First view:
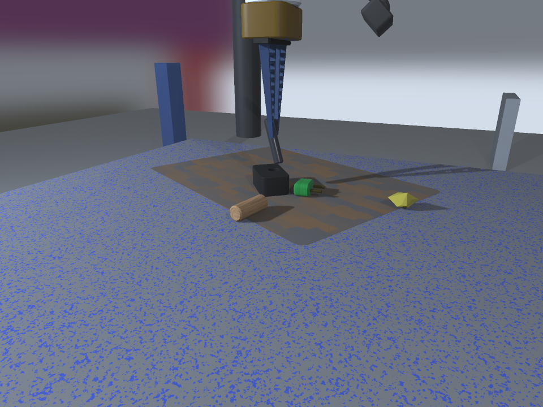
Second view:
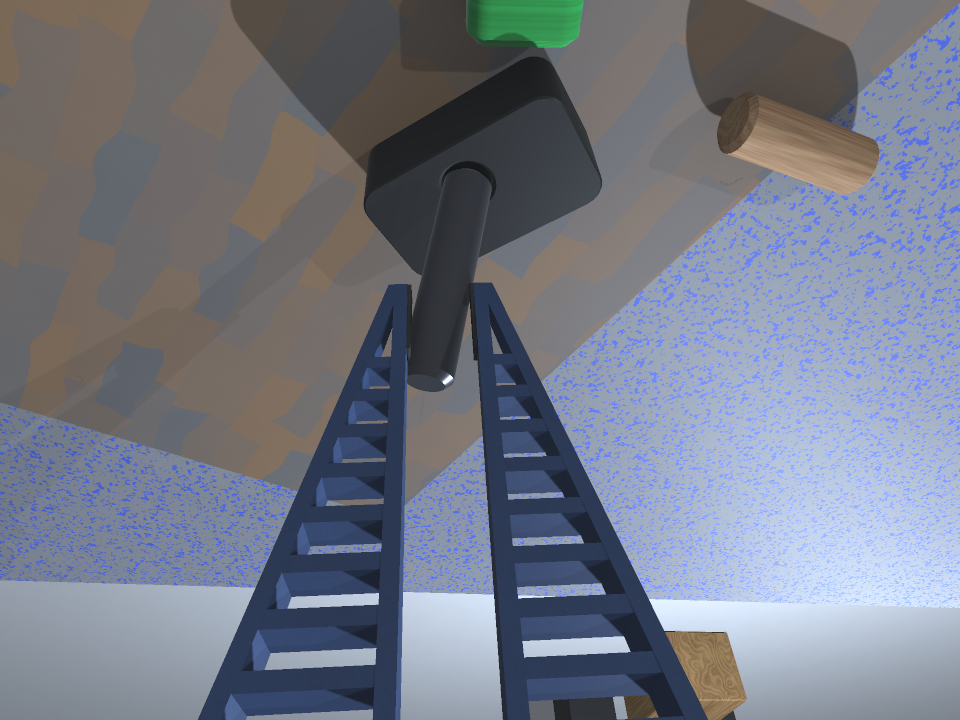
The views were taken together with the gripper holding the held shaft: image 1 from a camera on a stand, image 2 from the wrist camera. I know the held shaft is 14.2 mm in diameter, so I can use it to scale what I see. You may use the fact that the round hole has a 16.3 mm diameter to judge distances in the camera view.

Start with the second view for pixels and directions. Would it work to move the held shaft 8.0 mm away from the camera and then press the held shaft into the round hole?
No. Swing the held shaft's rear end 13.3 degrees right and 17.3 degrees toward the camera, pivoting on its leading end. Then make that move, and slide it straight in.
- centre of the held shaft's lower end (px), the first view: (279, 163)
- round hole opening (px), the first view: (273, 169)
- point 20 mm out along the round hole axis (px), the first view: (273, 156)
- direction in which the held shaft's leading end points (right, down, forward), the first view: [0.24, 0.97, 0.06]
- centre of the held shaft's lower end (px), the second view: (468, 180)
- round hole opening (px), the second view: (467, 186)
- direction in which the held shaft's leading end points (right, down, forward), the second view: [0.16, -0.89, 0.43]
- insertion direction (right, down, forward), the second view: [-0.06, -0.72, 0.69]
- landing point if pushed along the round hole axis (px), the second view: (467, 163)
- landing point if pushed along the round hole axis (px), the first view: (279, 169)
